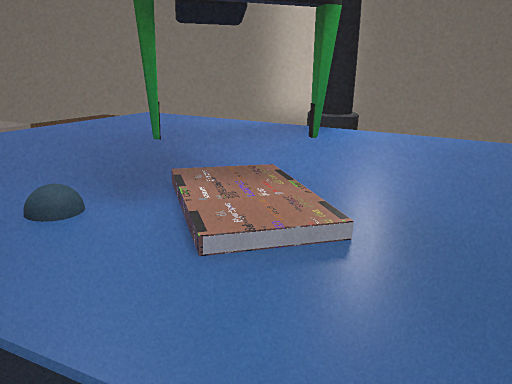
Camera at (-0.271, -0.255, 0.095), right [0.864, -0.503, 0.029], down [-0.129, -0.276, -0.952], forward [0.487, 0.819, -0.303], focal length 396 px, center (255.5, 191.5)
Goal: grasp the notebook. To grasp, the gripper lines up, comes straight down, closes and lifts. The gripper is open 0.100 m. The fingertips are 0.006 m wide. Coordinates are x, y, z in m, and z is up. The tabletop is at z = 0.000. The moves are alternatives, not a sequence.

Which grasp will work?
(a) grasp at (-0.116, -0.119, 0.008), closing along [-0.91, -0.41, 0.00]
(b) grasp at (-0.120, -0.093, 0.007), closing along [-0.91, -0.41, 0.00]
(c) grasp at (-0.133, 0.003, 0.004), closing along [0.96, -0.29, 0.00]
(c)
